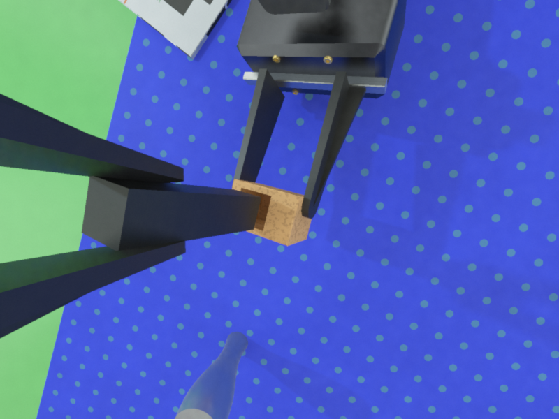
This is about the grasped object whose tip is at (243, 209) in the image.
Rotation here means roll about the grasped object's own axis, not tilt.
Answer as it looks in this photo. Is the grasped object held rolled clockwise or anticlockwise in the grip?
Clockwise
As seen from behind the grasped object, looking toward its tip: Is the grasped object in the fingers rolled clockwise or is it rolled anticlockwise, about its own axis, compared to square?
Clockwise
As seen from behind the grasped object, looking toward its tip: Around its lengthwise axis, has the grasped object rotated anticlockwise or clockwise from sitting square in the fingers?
Clockwise
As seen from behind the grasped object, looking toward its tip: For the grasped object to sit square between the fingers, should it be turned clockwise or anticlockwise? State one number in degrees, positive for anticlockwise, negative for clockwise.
+16.2
